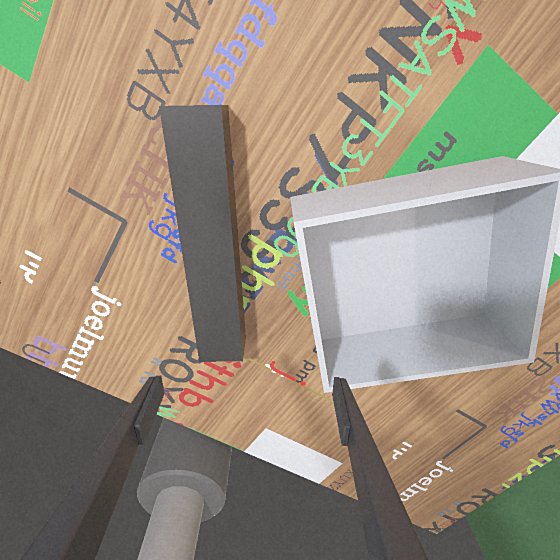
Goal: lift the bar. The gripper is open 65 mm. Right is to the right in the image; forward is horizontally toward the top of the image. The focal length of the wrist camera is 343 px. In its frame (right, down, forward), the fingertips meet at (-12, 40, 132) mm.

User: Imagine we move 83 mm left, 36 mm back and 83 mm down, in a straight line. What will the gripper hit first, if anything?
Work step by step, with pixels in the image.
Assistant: Path of the gripper's tip: (248, 384) to (131, 334)
Height above the table: 132 mm to 48 mm
Nothing is in the way.
Answer: Nothing

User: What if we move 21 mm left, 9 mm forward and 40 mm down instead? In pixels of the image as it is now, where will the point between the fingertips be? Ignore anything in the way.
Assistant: (209, 309)

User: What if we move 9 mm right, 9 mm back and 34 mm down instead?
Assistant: (272, 347)

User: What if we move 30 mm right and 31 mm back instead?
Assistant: (320, 439)

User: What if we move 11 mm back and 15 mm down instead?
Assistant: (252, 378)

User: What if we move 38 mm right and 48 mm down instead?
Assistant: (330, 316)

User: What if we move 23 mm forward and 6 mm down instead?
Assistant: (247, 325)

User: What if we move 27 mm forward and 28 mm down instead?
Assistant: (250, 288)
